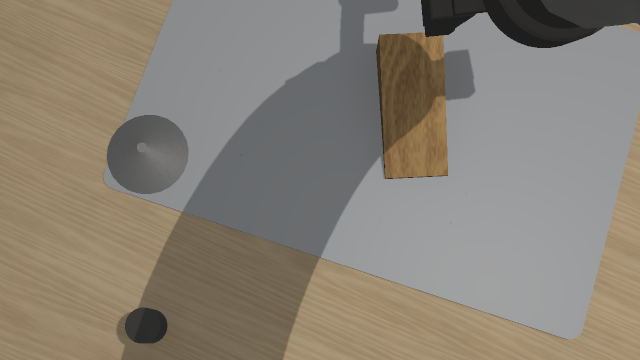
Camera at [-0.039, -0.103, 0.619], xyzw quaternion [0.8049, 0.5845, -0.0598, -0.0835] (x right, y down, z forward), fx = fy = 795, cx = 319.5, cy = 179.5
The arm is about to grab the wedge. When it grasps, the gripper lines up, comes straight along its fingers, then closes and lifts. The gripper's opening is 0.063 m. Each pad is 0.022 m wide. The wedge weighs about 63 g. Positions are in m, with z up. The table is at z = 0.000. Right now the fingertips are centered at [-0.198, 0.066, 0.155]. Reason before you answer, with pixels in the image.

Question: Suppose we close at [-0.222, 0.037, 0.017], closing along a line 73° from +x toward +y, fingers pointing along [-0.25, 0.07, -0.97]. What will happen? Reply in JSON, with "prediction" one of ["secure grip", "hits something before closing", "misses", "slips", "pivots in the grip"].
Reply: Open fingertips: [375, 67] and [454, 65]
Their height above the table: 0.017 m
Way in: clear.
The fingers overlap it by 0.012 m from their tips.
Width at the pads: 0.049 m
Once gripped, the pads press on it head-on.
Weight: about 63 g
Center of mass: [411, 89]
The pads can hold that.
Answer: {"prediction": "secure grip"}
